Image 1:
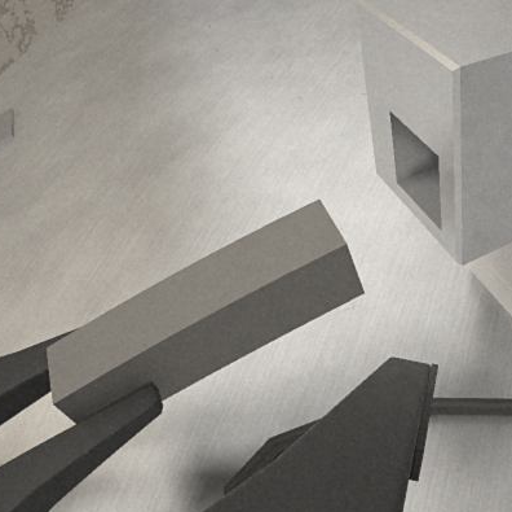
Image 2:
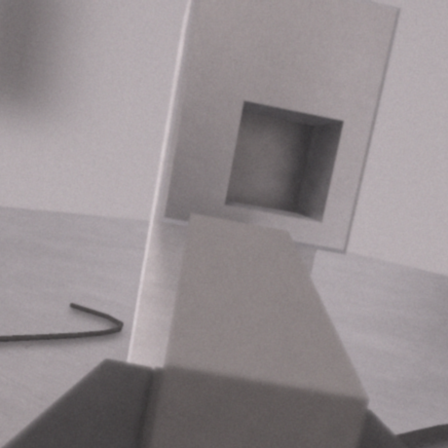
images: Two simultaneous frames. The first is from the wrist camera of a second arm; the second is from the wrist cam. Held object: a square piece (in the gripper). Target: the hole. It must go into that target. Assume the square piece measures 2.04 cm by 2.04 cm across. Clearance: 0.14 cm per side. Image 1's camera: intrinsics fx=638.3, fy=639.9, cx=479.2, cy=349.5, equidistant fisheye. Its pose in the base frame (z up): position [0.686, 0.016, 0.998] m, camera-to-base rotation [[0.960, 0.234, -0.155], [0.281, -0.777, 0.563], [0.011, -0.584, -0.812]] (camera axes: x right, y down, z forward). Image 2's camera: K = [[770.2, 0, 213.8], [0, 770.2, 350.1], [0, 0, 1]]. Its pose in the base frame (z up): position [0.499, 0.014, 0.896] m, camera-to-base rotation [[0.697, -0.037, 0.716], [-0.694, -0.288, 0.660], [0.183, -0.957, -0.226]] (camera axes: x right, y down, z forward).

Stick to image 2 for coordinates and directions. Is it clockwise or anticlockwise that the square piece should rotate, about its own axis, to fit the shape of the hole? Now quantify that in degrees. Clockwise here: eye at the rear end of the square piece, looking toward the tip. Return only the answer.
0°
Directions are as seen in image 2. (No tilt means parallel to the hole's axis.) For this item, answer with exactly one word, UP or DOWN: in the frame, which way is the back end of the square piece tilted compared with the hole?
DOWN
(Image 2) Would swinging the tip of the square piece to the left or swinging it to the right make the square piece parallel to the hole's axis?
left
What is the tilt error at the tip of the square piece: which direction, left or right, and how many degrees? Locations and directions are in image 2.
Right, 5°
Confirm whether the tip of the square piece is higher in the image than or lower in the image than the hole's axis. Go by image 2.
lower
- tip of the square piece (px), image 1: (342, 246)
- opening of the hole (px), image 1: (415, 170)
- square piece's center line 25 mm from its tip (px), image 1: (260, 287)
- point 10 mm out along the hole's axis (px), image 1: (379, 185)
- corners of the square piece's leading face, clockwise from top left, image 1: (319, 198), (347, 243), (365, 293), (338, 248)
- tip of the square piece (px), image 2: (230, 270)
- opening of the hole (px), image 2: (283, 163)
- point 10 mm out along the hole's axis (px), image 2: (291, 163)
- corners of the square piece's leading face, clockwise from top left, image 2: (190, 213), (288, 231), (268, 324), (174, 307)
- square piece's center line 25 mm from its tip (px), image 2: (233, 302)
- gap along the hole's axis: 19.1 mm
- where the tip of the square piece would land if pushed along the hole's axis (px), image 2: (221, 258)
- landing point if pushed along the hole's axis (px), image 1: (402, 218)
